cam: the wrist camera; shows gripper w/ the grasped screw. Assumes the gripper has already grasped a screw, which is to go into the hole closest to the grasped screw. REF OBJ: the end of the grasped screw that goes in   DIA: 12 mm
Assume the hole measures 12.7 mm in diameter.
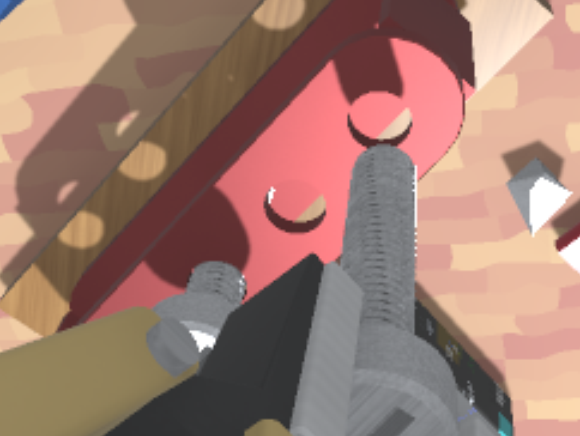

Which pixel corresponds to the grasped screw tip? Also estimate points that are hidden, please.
(384, 172)
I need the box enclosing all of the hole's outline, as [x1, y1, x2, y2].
[347, 91, 411, 150]
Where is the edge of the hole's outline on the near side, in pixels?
(382, 91)
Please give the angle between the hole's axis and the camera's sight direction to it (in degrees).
25 degrees
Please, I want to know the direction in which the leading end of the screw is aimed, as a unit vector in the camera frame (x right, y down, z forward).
[-0.02, -0.44, 0.90]
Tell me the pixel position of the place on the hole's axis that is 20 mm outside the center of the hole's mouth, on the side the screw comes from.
(374, 168)
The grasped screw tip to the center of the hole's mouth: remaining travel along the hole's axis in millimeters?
17 mm
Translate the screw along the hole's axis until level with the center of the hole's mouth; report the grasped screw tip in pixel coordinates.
(388, 133)
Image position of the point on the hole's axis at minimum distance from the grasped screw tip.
(375, 160)
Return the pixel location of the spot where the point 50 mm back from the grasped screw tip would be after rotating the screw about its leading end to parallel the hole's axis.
(368, 337)
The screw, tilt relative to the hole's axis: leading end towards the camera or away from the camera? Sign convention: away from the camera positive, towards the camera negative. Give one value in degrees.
+1
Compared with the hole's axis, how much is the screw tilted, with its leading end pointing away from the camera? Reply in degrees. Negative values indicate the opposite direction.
+1
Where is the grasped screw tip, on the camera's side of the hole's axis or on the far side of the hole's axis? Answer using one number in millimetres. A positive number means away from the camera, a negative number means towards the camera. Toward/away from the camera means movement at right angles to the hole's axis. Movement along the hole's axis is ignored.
+2
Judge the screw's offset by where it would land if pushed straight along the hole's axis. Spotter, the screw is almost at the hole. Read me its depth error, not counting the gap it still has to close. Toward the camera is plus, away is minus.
-2 mm
